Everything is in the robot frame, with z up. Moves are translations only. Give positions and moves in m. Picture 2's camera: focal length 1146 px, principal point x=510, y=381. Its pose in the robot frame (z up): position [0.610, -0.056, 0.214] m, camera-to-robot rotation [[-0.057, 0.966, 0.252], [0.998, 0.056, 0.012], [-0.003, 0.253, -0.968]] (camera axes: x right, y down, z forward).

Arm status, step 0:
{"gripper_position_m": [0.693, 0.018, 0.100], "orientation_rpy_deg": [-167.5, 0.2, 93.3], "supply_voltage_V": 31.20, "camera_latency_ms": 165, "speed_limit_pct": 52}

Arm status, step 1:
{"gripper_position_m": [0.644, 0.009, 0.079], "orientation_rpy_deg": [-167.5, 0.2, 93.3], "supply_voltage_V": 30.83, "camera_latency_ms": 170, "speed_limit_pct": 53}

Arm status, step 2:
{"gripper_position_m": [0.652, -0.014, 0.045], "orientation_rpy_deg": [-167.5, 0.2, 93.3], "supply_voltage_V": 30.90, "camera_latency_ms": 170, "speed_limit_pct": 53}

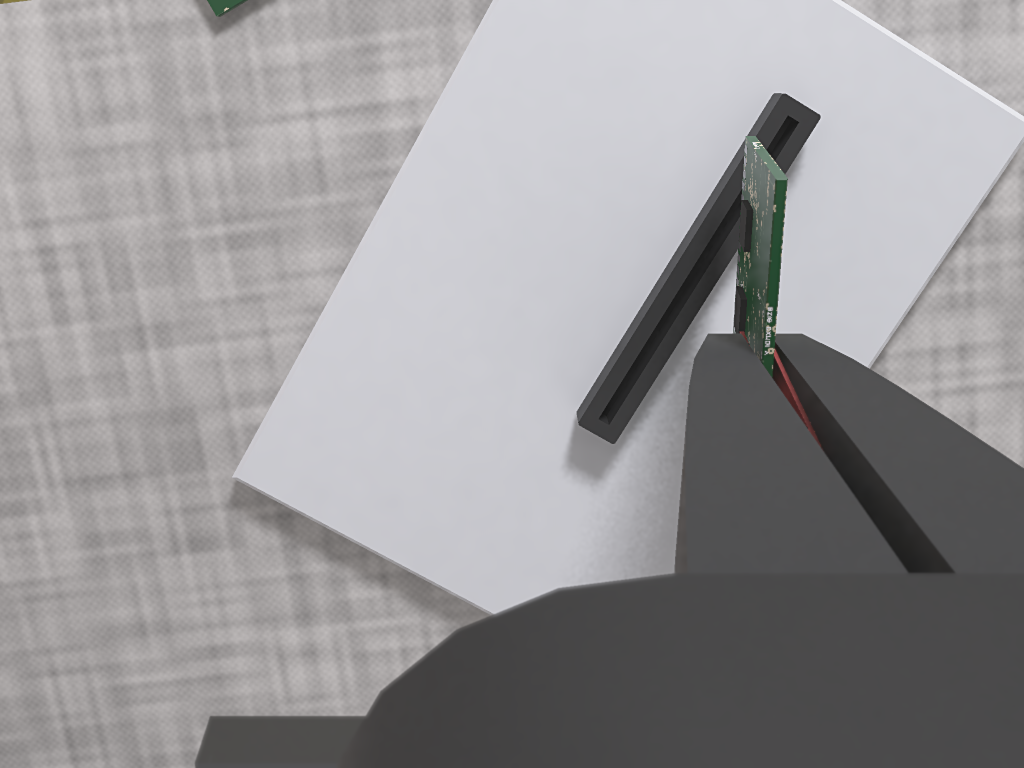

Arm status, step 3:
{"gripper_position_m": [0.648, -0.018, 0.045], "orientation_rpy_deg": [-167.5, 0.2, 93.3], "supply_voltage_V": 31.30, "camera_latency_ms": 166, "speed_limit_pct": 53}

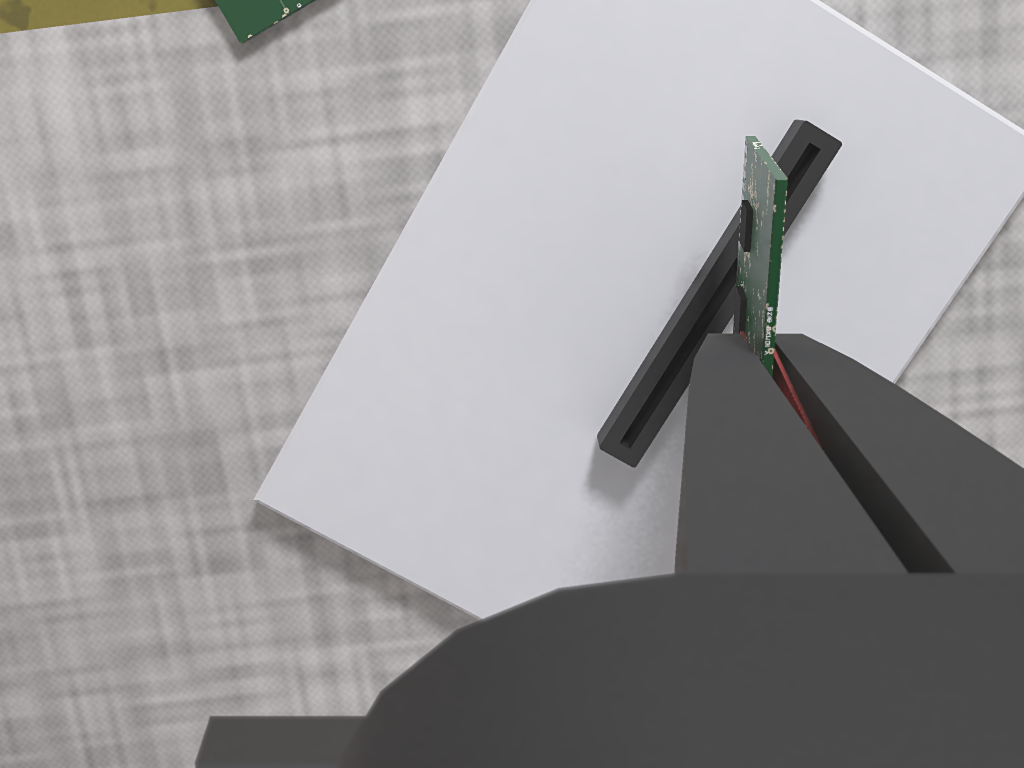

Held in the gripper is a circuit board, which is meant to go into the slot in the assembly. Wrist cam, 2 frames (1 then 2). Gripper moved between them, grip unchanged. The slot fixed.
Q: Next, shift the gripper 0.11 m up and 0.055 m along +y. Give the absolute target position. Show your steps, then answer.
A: Now at [0.648, -0.018, 0.045]
Move by [0.000, 0.055, 0.110]
x: 0.648 + 0.000 = 0.648
y: -0.018 + 0.055 = 0.037
z: 0.045 + 0.110 = 0.155
So: [0.648, 0.037, 0.155]
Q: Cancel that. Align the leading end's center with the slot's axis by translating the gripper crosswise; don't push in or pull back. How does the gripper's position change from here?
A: [-0.001, -0.003, 0.000]
